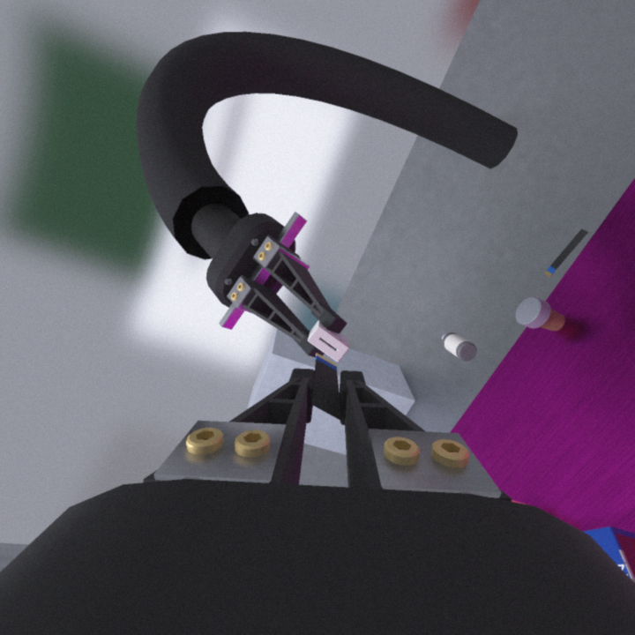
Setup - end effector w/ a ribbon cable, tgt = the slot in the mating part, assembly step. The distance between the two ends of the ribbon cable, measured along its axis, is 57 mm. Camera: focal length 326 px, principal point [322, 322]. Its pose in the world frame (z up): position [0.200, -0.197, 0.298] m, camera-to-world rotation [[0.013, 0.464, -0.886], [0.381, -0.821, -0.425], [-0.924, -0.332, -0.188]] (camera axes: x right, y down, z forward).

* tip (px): [326, 359]
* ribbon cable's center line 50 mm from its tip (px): [326, 402]
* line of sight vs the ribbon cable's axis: 17.5°
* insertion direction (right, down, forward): [0.03, -0.19, 0.98]
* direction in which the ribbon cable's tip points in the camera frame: [0.01, -0.19, 0.98]

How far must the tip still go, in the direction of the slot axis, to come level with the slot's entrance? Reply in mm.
Can't tell exactly when looking along the axis: probably 20 to 39 mm. A look from the side would settle it.
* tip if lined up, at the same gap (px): [328, 356]
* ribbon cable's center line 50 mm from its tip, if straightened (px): [324, 402]
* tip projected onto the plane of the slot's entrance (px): [326, 346]

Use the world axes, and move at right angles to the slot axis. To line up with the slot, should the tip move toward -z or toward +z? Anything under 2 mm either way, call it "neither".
neither

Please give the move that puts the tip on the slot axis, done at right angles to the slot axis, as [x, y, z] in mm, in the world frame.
[-0.3, 1.4, -0.4]

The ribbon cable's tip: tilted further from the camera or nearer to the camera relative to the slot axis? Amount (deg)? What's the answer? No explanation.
0.0°

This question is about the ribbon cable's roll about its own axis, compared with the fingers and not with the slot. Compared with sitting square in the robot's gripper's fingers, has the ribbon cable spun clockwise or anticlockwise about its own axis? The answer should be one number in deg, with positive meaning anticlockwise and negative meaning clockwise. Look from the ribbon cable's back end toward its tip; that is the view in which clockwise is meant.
-28.1

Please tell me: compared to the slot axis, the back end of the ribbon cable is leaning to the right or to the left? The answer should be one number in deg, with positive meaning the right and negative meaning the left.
1.0

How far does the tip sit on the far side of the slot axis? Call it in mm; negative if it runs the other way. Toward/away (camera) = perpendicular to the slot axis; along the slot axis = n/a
1.2

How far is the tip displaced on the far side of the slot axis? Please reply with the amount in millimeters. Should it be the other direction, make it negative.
1.2
